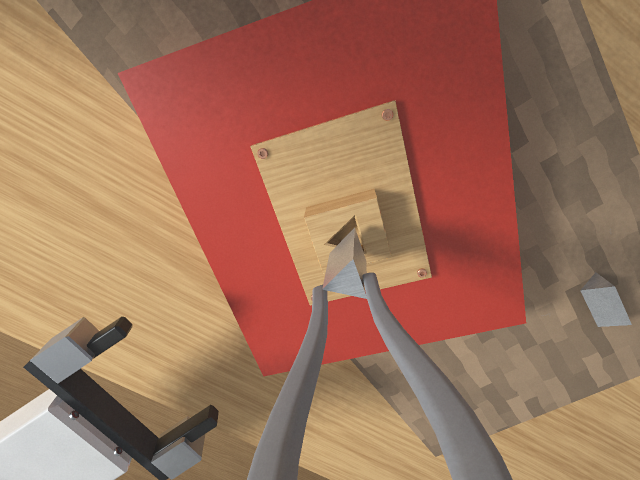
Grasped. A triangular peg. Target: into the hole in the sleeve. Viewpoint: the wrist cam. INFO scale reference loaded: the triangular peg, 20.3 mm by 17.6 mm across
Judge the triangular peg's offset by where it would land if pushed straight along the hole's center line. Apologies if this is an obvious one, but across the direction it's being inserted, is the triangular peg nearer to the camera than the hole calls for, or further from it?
further

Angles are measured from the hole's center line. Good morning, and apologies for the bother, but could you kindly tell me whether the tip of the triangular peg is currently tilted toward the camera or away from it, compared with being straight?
Away

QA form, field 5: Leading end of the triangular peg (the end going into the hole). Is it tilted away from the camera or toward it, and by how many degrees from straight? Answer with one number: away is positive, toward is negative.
2°

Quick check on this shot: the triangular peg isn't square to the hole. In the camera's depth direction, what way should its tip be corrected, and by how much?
Toward the camera, 2°

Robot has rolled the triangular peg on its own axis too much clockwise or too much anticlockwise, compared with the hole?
anticlockwise

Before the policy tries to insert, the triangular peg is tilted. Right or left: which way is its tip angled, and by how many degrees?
Right, 3 degrees

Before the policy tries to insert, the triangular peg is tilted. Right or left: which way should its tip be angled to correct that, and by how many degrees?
Left, 3 degrees

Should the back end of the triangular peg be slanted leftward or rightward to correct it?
It should be slanted rightward.
